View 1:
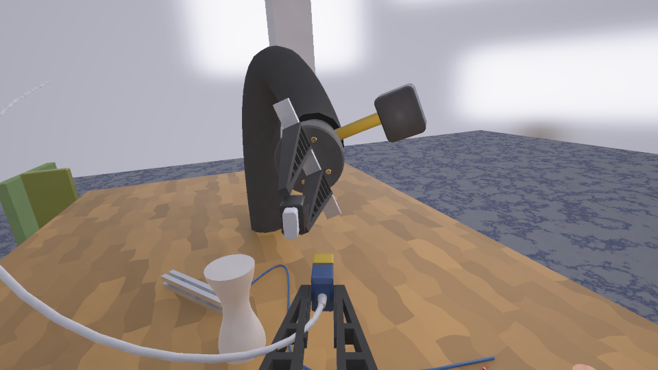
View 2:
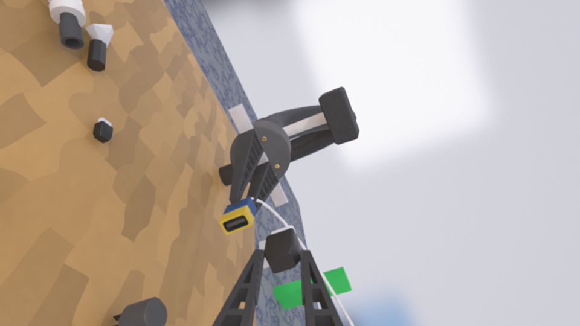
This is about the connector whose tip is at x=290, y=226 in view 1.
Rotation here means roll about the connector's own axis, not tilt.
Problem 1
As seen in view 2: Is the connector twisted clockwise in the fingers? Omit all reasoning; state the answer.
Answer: no
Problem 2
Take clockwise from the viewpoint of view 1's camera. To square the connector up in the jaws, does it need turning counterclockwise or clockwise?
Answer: counterclockwise
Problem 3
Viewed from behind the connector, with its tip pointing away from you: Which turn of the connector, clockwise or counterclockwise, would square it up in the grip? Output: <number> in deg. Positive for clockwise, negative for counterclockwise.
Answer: 21
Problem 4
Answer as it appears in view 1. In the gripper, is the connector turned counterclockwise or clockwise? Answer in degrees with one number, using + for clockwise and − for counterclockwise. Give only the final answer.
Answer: 21
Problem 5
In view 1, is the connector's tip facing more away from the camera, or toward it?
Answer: toward
